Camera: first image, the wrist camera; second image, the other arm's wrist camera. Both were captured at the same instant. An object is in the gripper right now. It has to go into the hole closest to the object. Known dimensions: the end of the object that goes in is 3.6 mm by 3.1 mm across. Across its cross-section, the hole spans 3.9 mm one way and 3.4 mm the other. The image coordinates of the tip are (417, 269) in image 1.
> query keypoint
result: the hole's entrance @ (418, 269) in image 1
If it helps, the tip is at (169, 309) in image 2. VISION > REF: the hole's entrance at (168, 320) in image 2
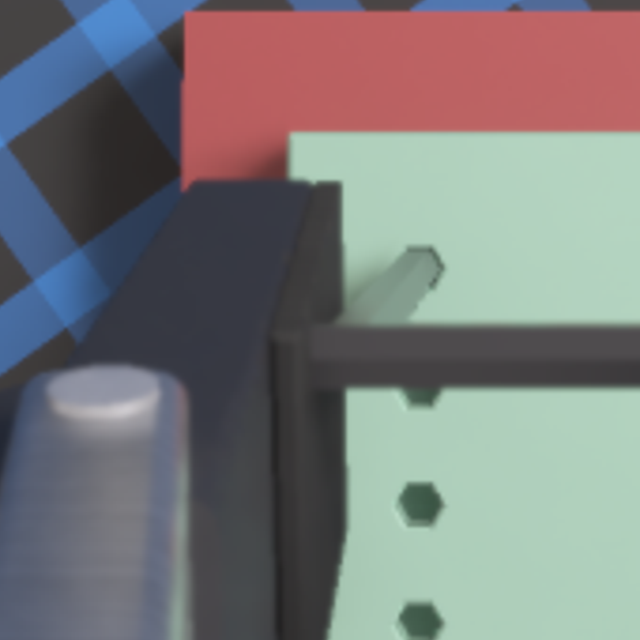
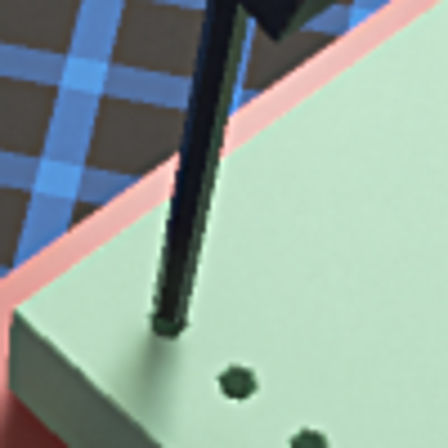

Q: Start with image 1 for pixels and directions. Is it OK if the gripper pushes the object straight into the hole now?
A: Yes. It's lined up and straight, so guide it straight in.
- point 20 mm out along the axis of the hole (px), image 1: (405, 286)
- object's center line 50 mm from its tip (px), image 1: (381, 315)
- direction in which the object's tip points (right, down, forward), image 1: [0.00, 0.06, 1.00]
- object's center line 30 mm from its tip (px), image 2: (211, 93)
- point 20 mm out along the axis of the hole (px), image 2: (194, 188)
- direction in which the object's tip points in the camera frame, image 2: [-0.04, 0.48, 0.87]
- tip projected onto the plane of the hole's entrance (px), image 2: (167, 320)
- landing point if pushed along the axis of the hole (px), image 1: (418, 267)
